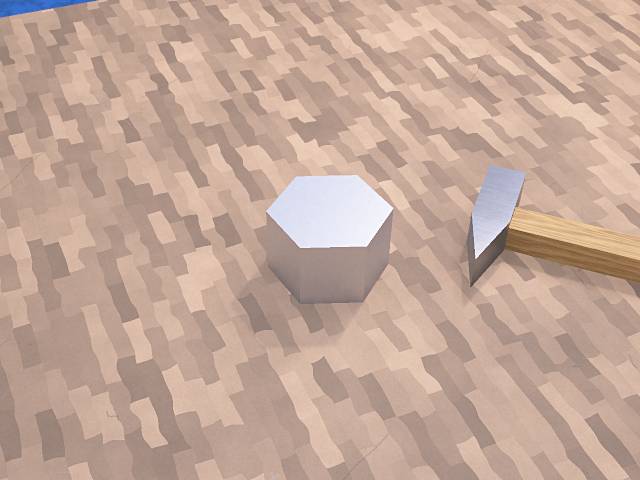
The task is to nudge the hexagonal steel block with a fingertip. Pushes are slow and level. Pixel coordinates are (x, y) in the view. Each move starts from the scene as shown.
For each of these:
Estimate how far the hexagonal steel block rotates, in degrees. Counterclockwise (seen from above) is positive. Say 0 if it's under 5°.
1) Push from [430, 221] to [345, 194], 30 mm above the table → 17
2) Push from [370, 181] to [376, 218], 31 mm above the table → -16
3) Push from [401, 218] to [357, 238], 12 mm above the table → 0
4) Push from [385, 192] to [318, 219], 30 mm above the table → 16
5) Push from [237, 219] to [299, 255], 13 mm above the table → 27
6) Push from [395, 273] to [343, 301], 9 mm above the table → -17
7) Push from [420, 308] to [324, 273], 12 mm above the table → -24
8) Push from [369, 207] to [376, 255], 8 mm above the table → -20
